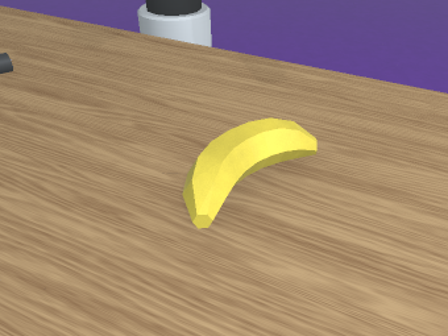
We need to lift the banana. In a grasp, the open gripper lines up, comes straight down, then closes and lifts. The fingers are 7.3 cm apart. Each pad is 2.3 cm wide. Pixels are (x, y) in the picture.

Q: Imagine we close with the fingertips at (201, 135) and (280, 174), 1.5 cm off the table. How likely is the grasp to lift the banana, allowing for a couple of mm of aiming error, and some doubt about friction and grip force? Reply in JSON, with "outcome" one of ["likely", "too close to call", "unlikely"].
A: {"outcome": "too close to call"}
